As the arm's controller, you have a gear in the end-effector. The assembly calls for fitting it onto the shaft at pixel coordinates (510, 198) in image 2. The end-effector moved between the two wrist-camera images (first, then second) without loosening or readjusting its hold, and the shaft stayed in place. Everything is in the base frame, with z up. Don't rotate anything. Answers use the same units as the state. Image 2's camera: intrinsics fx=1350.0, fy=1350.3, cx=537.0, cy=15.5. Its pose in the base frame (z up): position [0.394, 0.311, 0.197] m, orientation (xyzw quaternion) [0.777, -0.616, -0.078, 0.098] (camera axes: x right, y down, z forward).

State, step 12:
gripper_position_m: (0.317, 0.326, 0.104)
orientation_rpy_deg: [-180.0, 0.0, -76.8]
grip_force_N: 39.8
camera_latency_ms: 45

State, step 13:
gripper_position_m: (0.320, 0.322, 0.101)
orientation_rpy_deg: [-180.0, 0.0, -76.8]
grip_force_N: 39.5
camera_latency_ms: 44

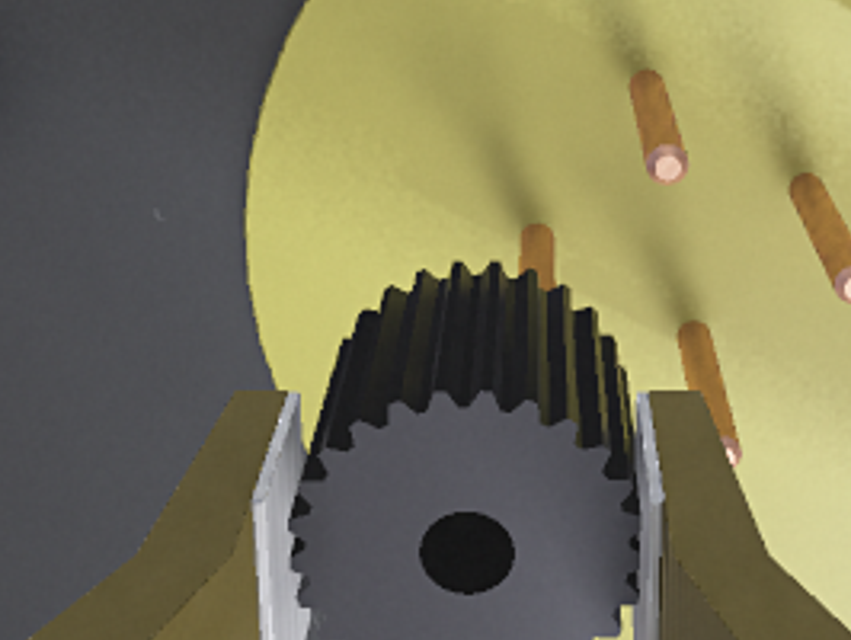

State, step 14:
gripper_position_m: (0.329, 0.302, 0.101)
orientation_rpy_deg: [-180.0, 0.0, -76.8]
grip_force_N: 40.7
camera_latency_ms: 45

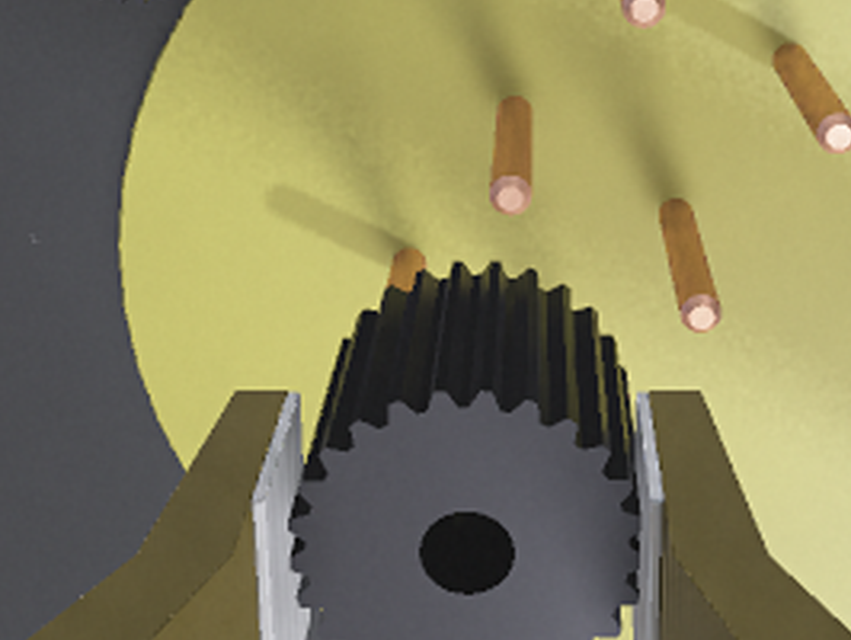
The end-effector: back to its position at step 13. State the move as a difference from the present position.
(-0.009, 0.020, 0.000)
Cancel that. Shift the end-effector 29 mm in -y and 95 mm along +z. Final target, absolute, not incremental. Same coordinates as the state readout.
(0.329, 0.273, 0.196)
